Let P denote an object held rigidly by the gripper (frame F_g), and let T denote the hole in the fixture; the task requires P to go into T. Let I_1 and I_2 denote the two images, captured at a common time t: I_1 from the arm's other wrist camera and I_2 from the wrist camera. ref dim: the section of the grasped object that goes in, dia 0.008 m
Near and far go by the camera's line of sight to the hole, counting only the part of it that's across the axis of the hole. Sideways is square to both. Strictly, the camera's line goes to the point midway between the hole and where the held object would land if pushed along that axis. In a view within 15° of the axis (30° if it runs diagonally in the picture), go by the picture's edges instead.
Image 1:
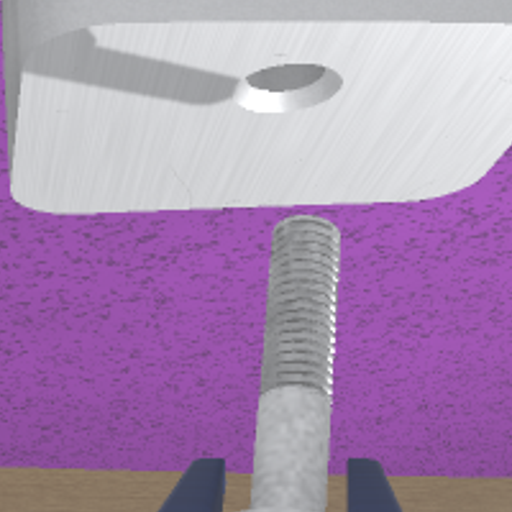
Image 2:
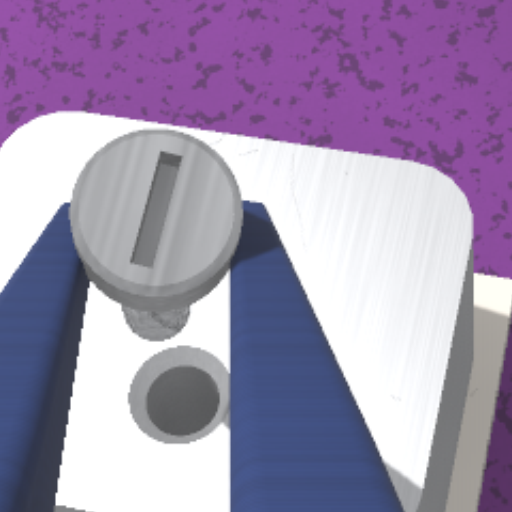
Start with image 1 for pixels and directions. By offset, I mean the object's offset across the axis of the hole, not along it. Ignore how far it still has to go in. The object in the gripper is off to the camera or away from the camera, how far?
Away from the camera, 3.2 mm.

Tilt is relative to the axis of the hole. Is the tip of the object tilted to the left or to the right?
The tip is tilted to the right.

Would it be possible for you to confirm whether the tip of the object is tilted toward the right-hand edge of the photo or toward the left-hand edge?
It is tilted toward the right-hand edge.

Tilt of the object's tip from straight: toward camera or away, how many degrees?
Away, 16°

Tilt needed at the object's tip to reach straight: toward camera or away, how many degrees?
Toward, 16°
